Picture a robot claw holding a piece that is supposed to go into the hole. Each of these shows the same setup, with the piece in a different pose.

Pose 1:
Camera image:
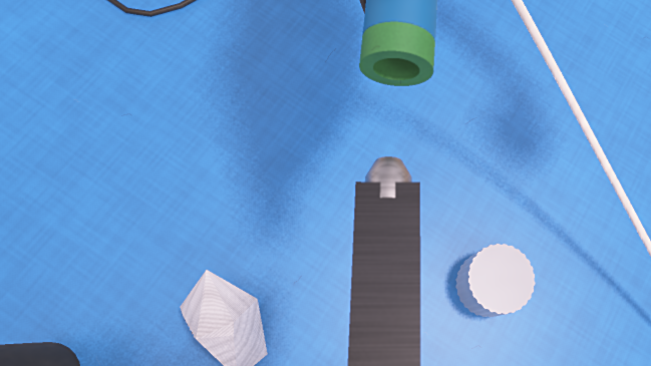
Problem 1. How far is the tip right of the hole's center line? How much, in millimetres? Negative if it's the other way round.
0

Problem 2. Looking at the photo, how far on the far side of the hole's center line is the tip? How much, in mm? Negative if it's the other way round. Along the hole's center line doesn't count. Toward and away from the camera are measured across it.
0

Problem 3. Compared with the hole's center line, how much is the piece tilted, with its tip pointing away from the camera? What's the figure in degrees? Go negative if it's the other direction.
+2
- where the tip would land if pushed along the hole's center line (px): (396, 69)
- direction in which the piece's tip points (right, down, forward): [-0.02, -0.90, 0.43]

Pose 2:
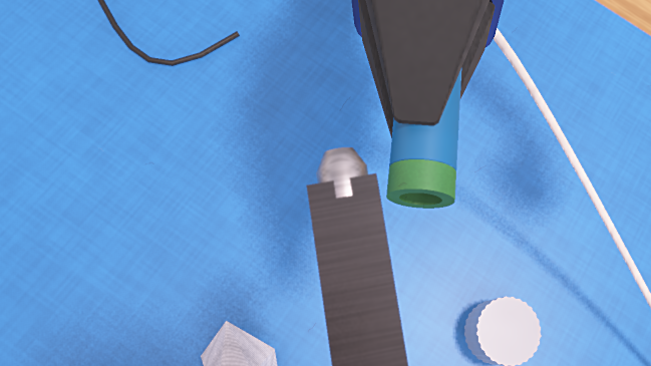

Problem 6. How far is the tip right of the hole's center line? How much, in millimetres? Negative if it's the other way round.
-17

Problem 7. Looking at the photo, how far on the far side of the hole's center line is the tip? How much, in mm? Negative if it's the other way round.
-30

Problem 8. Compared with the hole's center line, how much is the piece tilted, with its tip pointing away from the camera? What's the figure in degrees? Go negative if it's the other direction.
-10
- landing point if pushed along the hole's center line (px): (339, 145)
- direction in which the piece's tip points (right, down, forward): [-0.18, -0.96, 0.21]

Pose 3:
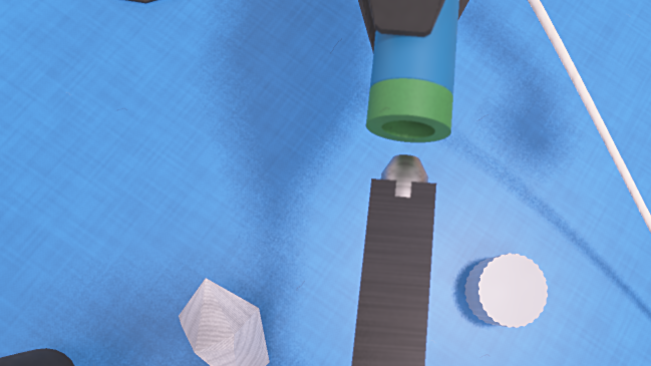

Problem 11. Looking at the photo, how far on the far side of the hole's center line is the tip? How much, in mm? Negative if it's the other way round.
+9

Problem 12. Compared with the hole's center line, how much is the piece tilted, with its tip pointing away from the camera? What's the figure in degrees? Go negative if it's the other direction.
+4
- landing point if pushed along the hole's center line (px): (407, 144)
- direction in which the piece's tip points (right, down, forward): [0.06, -0.92, 0.40]

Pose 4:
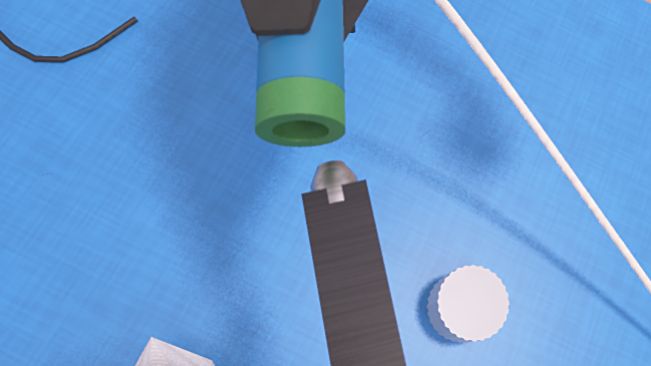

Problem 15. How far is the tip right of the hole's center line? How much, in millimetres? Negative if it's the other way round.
+5

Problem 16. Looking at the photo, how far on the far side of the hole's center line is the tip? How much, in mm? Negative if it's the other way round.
+12

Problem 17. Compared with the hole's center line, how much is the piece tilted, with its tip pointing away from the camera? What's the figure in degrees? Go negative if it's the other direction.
+3
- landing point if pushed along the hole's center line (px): (330, 154)
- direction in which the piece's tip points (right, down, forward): [-0.25, -0.89, 0.40]

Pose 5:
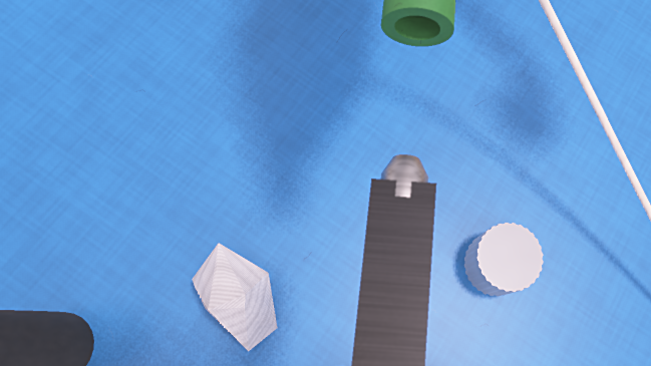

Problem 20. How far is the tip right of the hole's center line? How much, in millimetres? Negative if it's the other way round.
0

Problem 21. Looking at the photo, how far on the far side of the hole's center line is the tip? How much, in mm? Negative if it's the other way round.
0

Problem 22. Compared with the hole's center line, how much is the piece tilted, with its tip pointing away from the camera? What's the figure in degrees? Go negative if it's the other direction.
0
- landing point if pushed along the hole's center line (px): (417, 28)
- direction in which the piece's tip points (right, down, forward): [0.06, -0.92, 0.40]

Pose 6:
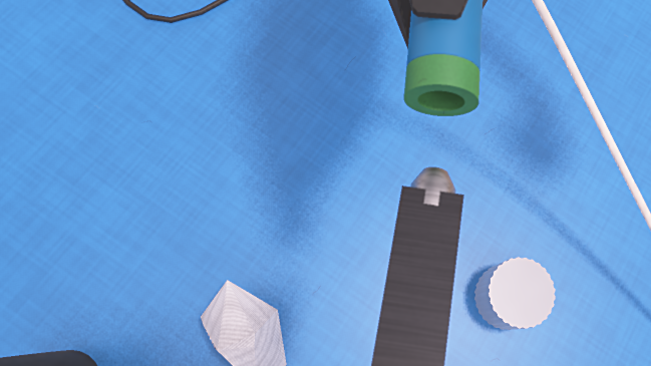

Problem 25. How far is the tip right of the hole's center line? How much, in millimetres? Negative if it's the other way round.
0

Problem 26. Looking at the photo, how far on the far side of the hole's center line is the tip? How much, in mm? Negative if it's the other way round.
+3

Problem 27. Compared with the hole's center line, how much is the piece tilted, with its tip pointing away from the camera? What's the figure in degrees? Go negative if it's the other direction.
+7
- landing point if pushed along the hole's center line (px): (439, 106)
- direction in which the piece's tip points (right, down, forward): [0.13, -0.85, 0.51]

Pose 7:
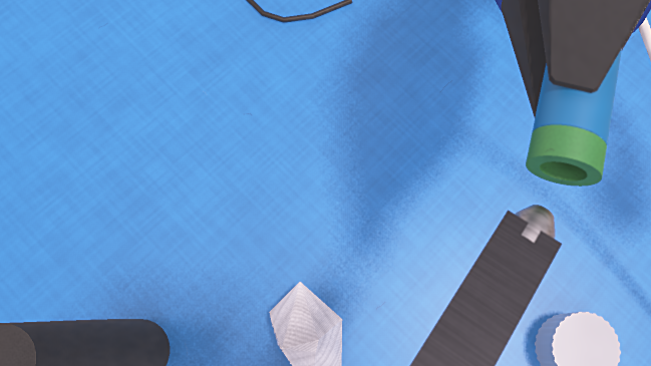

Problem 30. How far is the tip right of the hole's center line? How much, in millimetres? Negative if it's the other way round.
-3

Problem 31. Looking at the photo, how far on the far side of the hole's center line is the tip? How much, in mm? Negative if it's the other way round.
+2

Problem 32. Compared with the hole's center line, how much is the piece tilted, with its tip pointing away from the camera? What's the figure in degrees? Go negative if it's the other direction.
+14
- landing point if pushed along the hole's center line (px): (549, 171)
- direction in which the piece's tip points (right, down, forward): [0.53, -0.67, 0.52]
